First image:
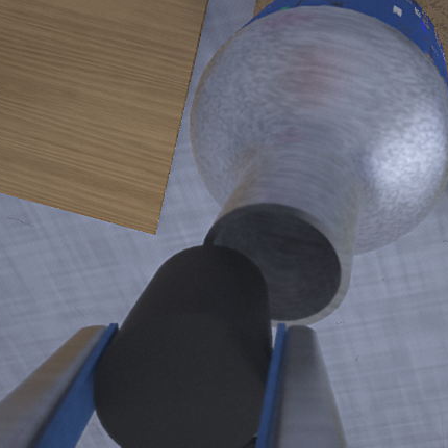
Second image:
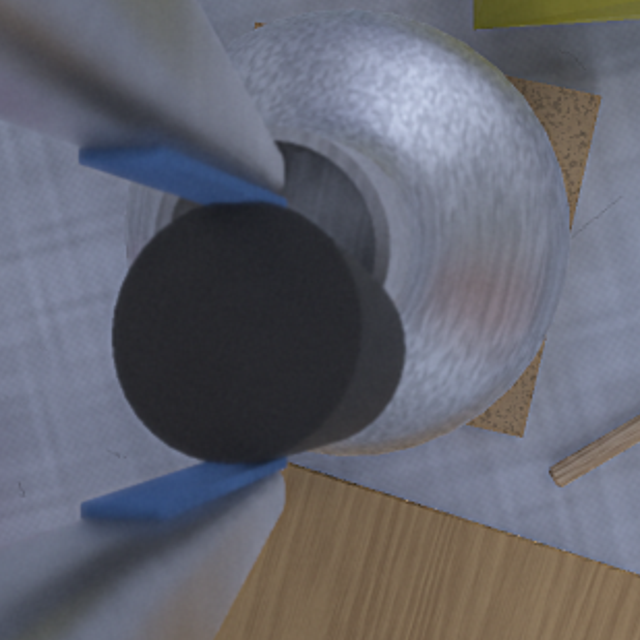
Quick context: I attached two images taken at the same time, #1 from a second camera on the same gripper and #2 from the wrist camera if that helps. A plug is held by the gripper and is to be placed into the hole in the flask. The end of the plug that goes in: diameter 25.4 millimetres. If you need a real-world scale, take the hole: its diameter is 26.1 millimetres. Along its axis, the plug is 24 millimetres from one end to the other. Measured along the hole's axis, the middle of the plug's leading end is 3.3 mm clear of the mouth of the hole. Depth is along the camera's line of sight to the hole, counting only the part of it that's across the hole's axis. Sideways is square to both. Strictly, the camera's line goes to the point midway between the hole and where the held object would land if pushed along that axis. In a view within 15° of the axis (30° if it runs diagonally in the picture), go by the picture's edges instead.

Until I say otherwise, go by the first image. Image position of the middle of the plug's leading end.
(208, 299)
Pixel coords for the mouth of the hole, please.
(275, 268)
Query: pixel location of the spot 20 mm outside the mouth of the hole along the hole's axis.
(245, 351)
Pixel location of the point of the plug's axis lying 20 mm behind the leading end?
(189, 373)
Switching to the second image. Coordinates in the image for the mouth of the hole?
(271, 246)
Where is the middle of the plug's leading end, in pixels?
(314, 351)
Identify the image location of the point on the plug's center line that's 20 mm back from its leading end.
(248, 333)
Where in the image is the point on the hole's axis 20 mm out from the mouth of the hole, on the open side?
(227, 251)
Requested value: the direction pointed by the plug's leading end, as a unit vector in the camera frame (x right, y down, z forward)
[0.21, 0.10, 0.97]
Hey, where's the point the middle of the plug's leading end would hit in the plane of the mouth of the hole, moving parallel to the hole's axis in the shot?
(319, 347)
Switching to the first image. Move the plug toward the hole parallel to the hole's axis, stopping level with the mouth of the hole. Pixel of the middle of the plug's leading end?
(214, 287)
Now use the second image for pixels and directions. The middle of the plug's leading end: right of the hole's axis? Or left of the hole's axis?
right
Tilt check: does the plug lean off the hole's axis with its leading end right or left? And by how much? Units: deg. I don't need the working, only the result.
right, 8.7°
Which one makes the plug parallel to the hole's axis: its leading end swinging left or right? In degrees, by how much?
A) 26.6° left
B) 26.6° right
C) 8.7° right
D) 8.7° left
D
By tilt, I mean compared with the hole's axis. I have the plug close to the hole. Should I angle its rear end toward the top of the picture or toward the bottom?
Bottom
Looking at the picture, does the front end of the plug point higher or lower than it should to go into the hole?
lower
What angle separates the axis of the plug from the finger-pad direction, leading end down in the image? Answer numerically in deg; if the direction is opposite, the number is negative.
+6.1
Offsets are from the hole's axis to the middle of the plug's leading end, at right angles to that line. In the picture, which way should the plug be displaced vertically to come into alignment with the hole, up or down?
Up
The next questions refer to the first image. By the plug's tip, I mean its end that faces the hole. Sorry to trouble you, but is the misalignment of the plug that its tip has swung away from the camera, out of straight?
Yes
